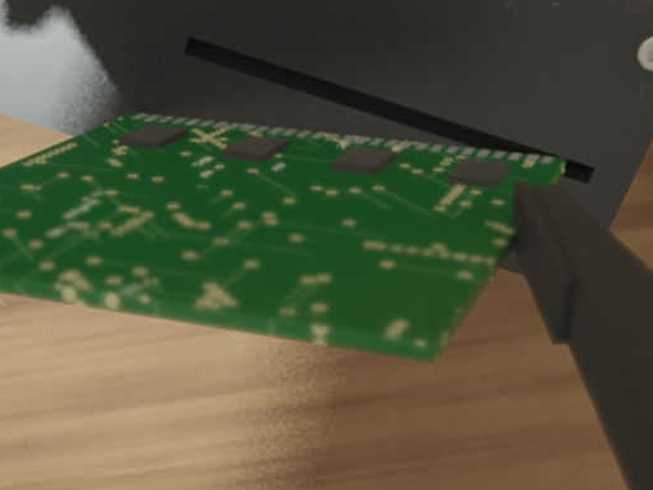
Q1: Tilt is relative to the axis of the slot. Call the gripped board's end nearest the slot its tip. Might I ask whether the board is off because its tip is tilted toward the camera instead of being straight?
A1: No

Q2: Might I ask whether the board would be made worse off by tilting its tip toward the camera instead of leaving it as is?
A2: No

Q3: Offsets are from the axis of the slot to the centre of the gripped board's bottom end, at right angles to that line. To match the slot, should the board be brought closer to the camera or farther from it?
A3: Farther

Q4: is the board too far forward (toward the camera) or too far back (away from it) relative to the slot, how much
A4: too far forward, 2.0 mm

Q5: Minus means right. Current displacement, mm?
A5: 8.2 mm

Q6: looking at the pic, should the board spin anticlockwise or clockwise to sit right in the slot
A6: clockwise

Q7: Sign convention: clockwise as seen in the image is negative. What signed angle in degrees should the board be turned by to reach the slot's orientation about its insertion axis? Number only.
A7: -19

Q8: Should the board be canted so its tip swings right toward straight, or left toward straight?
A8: Left
